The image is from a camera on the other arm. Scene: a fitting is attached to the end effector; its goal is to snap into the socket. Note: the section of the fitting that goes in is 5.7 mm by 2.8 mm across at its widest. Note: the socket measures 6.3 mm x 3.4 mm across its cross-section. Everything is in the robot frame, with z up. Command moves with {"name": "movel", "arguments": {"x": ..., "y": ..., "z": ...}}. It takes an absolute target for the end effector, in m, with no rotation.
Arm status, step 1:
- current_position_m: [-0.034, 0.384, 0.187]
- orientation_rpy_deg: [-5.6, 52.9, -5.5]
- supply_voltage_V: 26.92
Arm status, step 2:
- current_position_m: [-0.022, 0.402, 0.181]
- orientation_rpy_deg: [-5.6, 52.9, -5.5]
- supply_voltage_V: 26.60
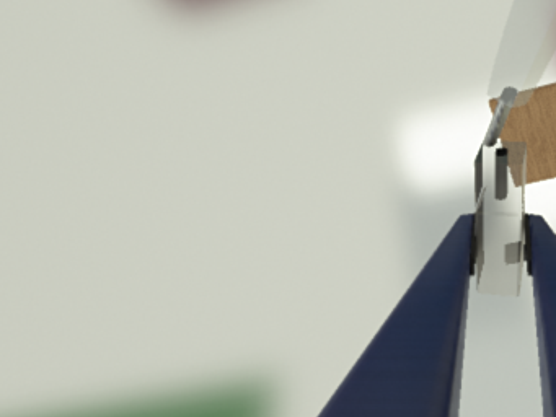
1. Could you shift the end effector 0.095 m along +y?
{"name": "movel", "arguments": {"x": -0.022, "y": 0.497, "z": 0.181}}
